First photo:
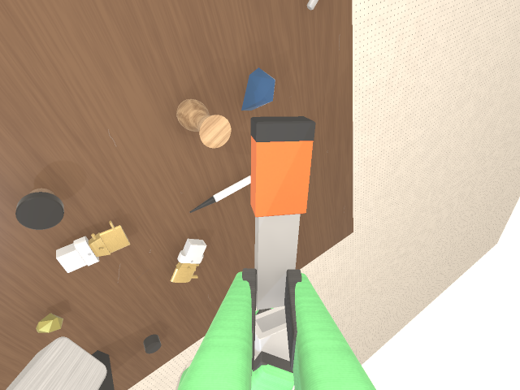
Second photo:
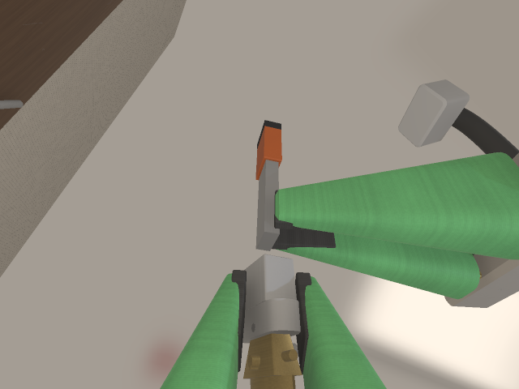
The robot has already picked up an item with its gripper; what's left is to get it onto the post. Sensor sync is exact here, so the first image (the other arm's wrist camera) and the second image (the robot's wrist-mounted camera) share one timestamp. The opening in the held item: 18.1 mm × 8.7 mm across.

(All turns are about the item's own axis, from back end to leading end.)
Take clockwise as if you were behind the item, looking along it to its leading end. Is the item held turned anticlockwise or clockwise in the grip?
clockwise

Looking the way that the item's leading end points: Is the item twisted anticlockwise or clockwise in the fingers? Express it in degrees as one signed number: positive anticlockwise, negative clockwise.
-25

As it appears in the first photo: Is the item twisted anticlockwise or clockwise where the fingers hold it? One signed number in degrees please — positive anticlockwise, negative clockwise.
25
